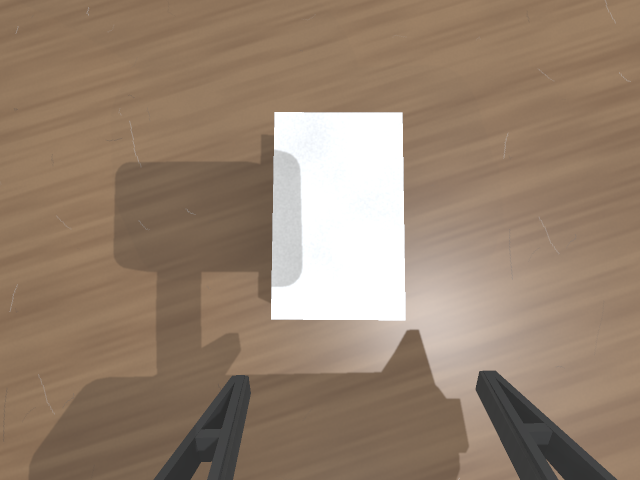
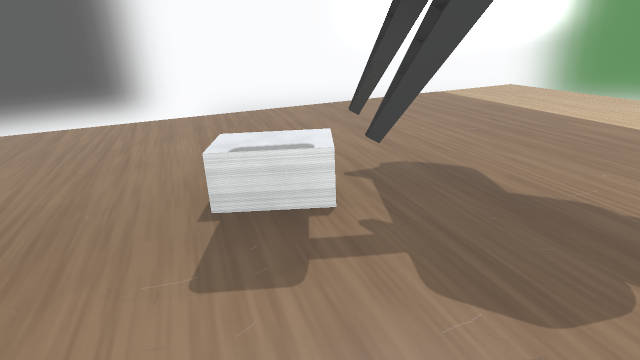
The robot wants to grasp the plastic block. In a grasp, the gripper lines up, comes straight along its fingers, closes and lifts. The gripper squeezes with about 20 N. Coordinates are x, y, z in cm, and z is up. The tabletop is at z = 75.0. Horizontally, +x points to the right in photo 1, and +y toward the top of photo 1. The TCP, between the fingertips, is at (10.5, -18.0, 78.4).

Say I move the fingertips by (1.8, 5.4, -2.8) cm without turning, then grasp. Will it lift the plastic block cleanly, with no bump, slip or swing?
No

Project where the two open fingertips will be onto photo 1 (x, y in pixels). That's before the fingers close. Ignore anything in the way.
(321, 197) and (488, 194)

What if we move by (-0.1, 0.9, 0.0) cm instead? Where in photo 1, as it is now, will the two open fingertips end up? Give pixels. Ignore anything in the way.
(245, 347) and (470, 343)

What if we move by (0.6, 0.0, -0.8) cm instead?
(275, 374) and (484, 371)

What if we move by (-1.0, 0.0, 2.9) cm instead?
(163, 434) and (491, 428)

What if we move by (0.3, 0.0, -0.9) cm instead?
(265, 374) and (472, 370)

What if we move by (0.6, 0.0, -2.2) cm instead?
(281, 363) and (465, 359)

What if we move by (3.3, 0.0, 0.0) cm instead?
(378, 384) and (606, 380)

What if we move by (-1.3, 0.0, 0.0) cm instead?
(199, 384) and (426, 379)
